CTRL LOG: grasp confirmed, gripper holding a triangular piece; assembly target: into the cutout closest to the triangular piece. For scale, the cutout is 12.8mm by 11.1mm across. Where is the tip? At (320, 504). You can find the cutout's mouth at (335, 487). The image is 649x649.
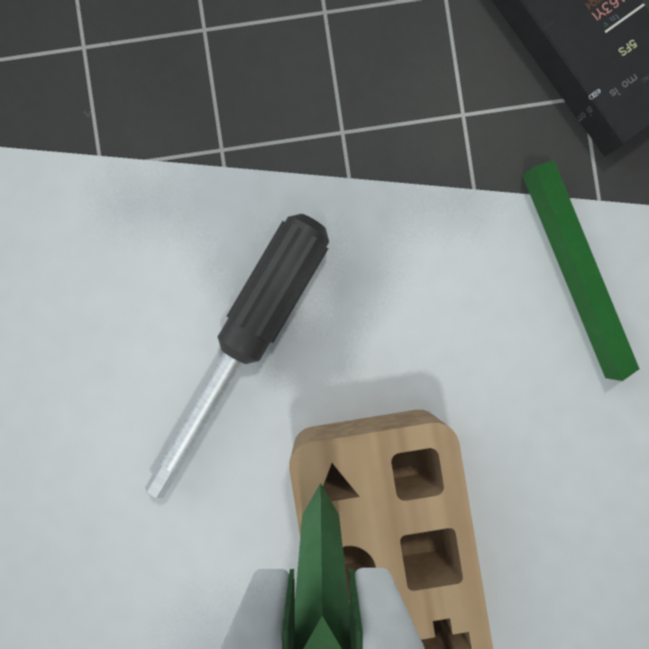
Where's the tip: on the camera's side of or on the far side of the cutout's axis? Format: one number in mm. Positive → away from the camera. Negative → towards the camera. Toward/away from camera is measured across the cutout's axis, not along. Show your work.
Tip at (320, 504), cutout at (335, 487)
Gap along the axis ≈ 0.2 mm
Pushed straight in, it lands at (320, 503)
Its miss has a component of 15.3 px away from the camera
Scale that way ≈ 3.51 px/mm
Offset = 15.3 / 3.51 = 4.4 mm
=> 4.4
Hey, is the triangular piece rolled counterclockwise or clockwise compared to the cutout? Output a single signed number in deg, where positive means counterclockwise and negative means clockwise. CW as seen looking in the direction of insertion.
-9
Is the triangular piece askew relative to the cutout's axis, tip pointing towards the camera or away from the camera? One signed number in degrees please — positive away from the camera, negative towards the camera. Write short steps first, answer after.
If it were straight, the triangular piece would be seen about 18° from end-on
It's seen about 18° from end-on
Its back end leans 18 - 18 = 0°
=> 0
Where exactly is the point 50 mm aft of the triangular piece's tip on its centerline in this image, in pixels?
(321, 585)
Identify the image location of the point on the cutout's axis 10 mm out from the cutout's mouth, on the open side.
(337, 498)
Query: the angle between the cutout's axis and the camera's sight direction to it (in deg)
16 degrees
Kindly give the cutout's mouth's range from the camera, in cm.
16.5 cm
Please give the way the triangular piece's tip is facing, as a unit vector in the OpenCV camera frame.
[0.00, 0.01, 1.00]
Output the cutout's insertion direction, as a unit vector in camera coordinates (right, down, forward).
[0.00, 0.01, 1.00]
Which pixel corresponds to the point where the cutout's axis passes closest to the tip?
(335, 487)
